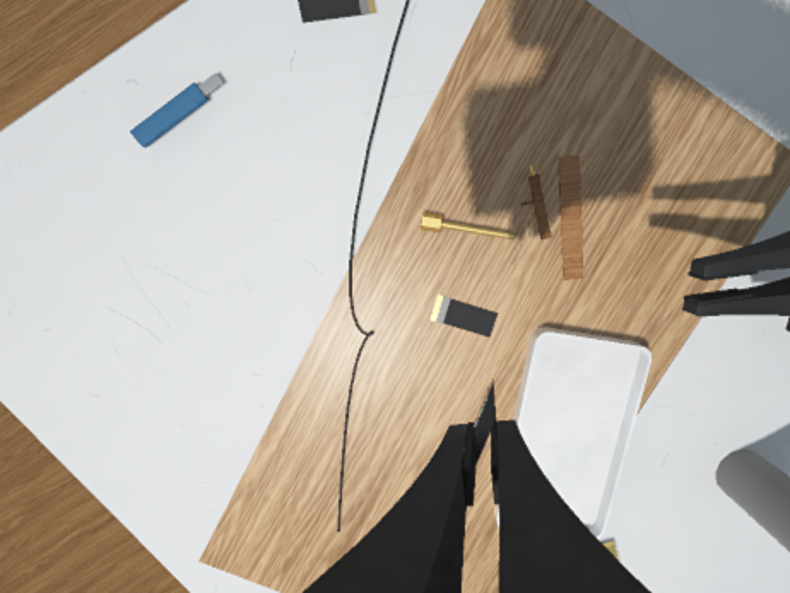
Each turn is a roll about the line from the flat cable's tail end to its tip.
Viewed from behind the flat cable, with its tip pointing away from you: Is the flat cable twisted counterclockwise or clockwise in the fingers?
clockwise
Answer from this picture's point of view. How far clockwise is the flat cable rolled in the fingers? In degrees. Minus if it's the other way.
27
